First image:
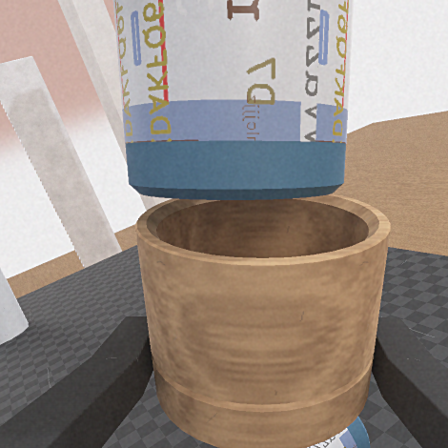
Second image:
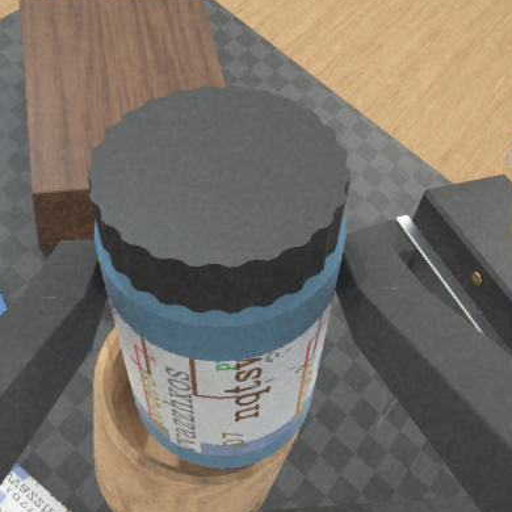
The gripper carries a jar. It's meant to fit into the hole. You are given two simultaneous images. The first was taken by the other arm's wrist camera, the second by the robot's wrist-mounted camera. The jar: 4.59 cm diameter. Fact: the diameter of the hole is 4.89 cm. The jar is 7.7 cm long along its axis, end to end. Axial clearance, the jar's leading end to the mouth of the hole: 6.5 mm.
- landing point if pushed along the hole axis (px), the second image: [219, 392]
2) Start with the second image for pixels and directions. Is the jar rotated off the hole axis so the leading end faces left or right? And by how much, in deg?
right, 8°
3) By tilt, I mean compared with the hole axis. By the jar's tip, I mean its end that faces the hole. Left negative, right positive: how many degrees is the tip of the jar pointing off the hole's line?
8°
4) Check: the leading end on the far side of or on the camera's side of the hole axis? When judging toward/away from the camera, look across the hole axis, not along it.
camera's side
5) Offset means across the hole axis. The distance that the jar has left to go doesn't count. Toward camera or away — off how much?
3.1 mm toward the camera.
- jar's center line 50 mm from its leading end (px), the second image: [220, 262]
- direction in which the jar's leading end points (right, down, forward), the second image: [0.03, 0.69, 0.72]
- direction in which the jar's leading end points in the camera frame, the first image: [0.00, 0.96, 0.28]
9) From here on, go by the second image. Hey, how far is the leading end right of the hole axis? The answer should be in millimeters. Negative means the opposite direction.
5.6
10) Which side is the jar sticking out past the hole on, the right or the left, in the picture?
right
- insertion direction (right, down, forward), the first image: [0.00, 0.90, 0.43]
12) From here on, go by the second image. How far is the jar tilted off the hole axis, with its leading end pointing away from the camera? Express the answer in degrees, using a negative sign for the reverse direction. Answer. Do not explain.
5
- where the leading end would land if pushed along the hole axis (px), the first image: [238, 219]
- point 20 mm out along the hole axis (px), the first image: [262, 124]
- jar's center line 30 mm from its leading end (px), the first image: [235, 38]
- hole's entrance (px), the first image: [262, 215]
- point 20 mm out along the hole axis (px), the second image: [211, 335]
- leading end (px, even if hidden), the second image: [222, 380]
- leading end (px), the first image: [237, 191]
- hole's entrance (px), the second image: [201, 377]
